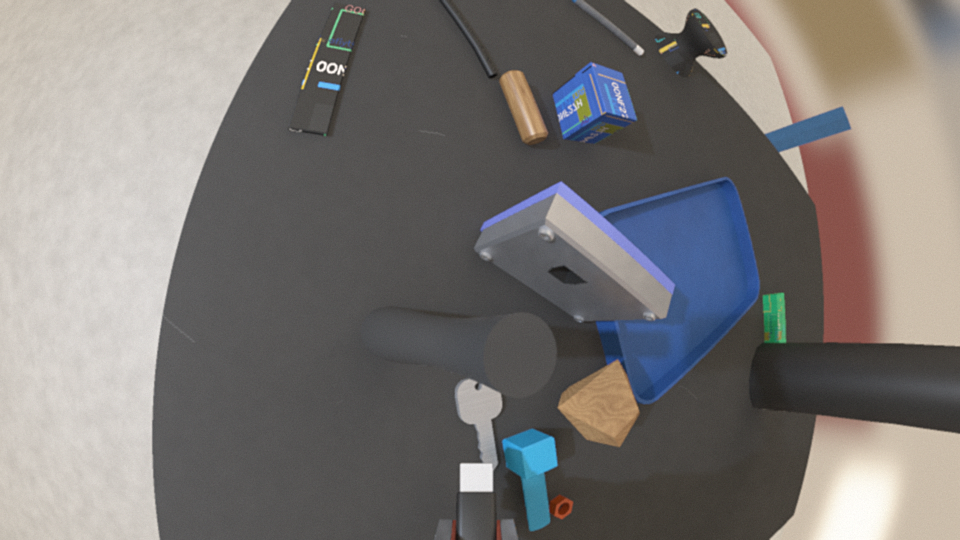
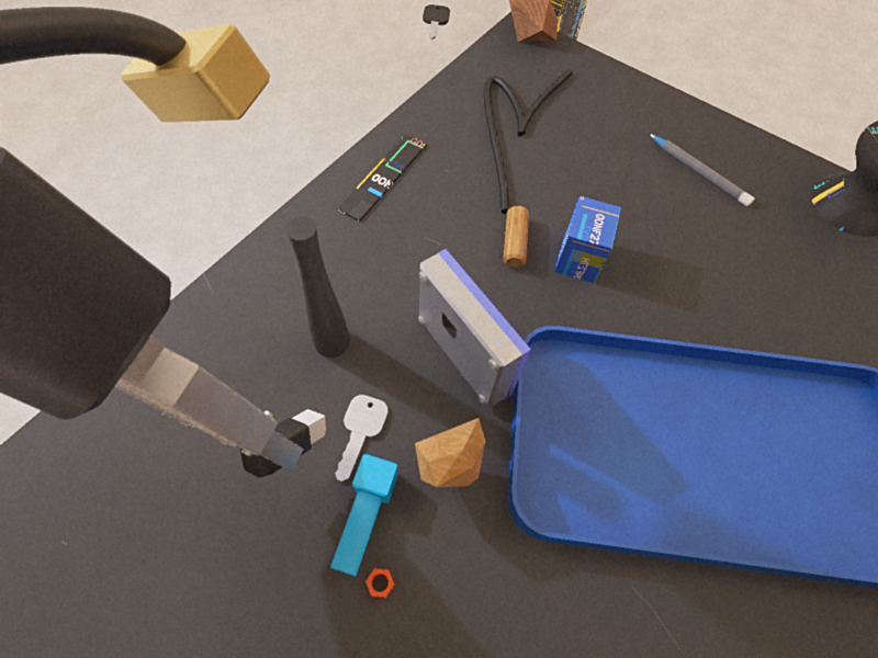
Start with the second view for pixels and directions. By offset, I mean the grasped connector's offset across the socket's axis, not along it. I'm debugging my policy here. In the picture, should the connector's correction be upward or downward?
Upward
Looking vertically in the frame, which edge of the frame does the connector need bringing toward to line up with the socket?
The top edge
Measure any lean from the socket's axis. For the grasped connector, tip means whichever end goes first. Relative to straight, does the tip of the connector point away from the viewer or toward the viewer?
away
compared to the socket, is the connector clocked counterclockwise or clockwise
counterclockwise
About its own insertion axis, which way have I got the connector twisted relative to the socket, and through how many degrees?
Counterclockwise, through 32 degrees.
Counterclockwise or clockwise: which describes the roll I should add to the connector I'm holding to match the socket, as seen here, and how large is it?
Clockwise, 32°.
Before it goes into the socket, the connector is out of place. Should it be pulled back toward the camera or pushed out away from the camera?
Pulled back
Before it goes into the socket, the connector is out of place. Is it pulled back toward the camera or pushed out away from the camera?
Pushed out
